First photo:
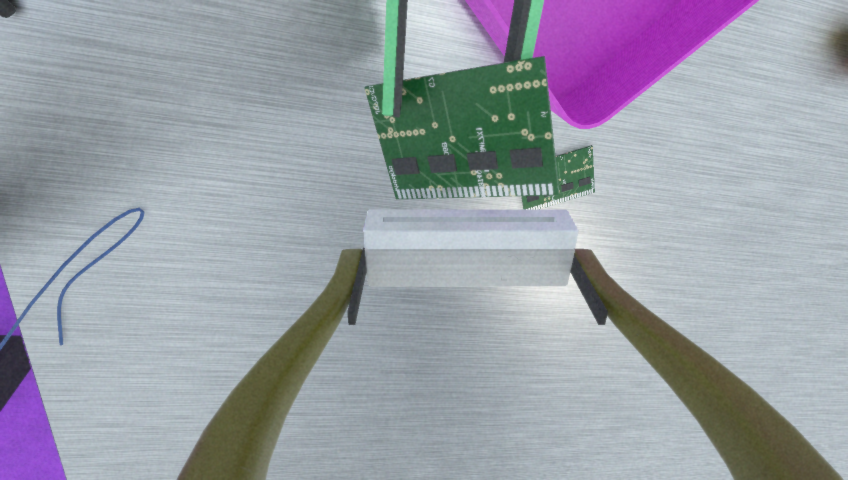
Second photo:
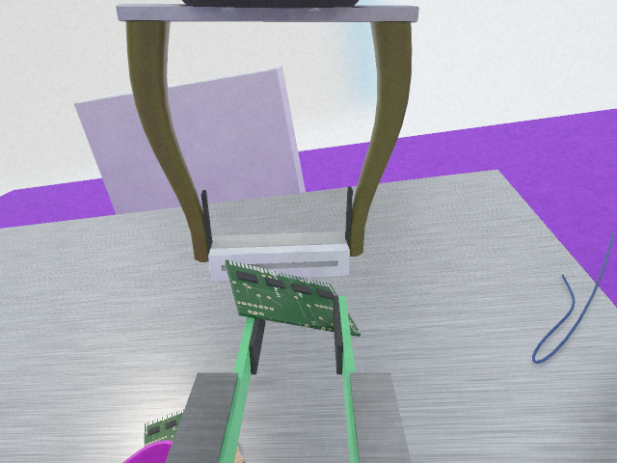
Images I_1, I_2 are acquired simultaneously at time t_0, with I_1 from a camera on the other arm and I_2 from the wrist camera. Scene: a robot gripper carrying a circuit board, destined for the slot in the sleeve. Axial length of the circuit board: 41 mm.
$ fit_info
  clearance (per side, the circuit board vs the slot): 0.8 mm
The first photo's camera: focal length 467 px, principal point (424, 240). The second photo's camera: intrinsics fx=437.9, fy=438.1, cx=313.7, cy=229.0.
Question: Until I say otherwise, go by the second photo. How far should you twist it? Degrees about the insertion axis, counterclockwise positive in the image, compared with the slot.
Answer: +25

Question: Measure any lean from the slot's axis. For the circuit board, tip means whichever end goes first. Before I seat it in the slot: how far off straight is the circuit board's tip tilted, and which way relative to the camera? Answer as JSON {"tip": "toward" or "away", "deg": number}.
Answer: {"tip": "toward", "deg": 4}

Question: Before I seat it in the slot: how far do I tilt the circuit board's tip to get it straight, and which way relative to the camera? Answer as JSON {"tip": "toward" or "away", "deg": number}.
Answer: {"tip": "away", "deg": 4}

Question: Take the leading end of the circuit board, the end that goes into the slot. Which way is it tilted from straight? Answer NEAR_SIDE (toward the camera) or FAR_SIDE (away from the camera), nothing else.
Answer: NEAR_SIDE

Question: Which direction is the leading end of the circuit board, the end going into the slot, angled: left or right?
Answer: left

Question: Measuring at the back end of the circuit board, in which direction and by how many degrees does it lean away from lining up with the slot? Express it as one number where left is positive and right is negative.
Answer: -13°

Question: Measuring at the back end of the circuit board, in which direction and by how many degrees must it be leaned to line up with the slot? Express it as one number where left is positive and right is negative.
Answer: +13°

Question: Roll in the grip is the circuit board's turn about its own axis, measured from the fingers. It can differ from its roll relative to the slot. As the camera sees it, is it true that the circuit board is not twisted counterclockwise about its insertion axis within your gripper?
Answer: Yes
